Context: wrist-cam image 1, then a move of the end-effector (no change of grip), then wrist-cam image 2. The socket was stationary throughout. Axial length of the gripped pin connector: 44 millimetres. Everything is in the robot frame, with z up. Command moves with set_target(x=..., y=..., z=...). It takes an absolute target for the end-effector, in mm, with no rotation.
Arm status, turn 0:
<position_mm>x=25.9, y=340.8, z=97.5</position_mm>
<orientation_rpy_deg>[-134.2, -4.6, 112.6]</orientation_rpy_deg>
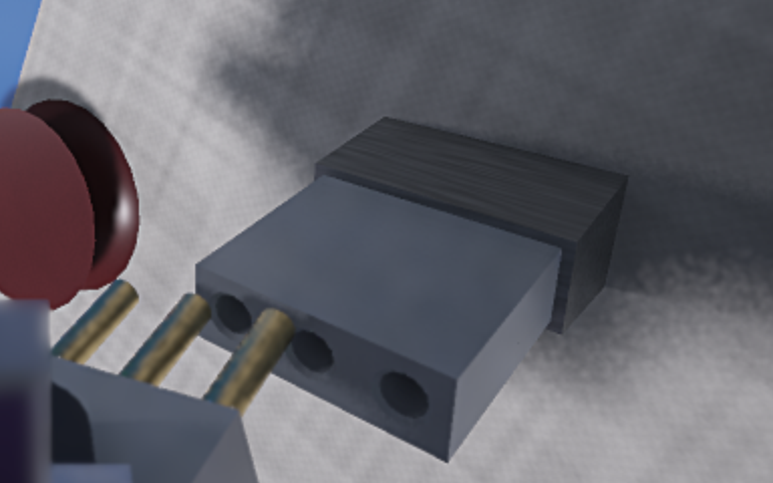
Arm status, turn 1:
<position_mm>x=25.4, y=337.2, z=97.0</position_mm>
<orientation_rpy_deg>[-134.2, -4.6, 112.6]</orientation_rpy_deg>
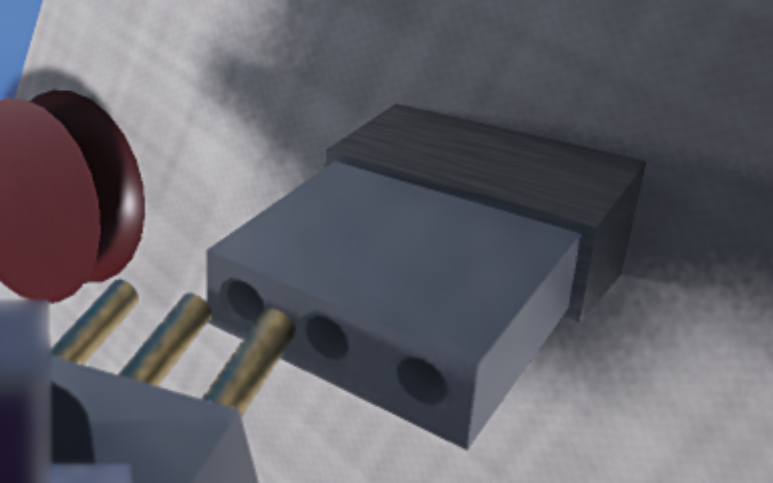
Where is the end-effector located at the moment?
x=25.4, y=337.2, z=97.0

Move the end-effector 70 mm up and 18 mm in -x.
set_target(x=7.4, y=337.2, z=167.0)

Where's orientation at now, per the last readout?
[-134.2, -4.6, 112.6]
